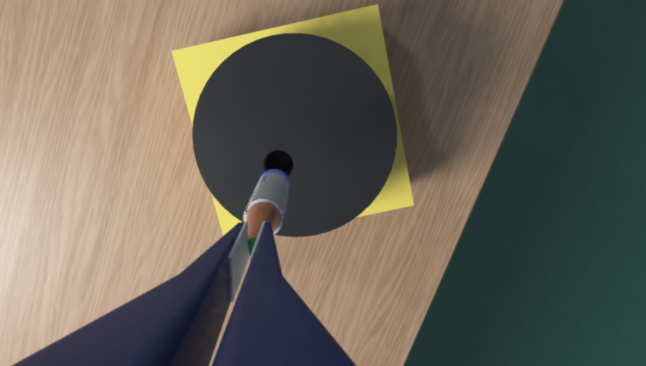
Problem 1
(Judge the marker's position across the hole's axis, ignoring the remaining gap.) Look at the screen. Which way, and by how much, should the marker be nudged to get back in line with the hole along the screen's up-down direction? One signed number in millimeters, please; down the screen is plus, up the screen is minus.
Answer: -1.7 mm
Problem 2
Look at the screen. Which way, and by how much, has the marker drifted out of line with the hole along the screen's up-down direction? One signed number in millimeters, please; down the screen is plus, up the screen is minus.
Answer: +1.7 mm
